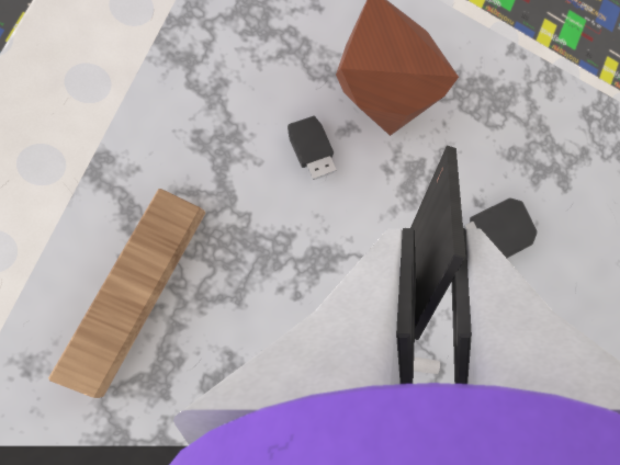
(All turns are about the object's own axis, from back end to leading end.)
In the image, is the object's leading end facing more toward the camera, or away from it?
away
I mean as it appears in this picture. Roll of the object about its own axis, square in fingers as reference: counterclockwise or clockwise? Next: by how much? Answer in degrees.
20 degrees clockwise
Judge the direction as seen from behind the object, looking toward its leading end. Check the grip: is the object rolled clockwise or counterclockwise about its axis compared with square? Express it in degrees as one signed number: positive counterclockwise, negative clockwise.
-20
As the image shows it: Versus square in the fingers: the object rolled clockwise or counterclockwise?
clockwise
